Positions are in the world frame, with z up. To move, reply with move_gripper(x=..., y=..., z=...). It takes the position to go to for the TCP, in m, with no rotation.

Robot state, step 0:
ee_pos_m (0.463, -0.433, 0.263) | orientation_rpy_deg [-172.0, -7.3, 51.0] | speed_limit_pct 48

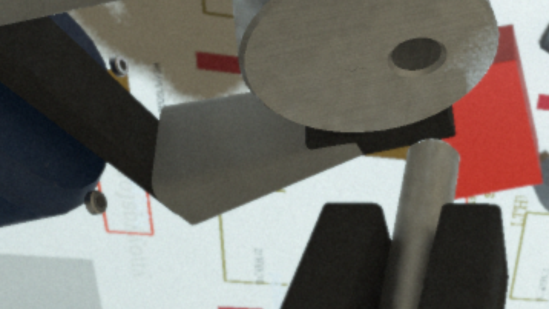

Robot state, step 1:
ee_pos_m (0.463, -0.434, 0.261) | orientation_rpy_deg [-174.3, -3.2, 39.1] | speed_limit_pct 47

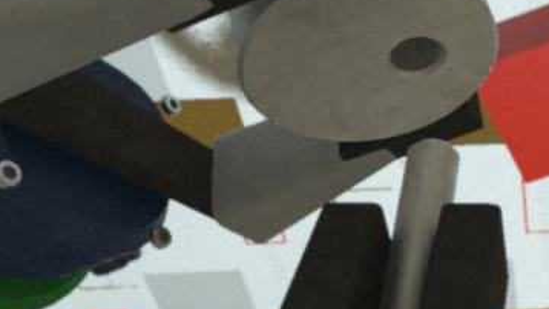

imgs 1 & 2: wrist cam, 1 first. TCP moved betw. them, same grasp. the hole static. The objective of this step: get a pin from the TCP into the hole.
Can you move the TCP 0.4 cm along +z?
move_gripper(x=0.463, y=-0.434, z=0.265)
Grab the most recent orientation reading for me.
[-174.3, -3.2, 39.1]
